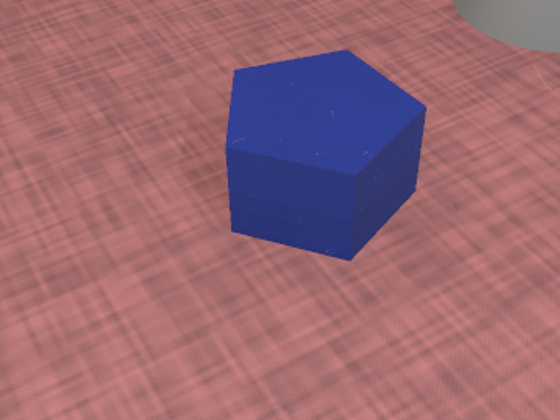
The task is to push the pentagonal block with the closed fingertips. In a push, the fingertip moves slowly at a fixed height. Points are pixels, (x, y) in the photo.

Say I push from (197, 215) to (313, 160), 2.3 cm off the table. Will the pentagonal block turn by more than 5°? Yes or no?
Yes
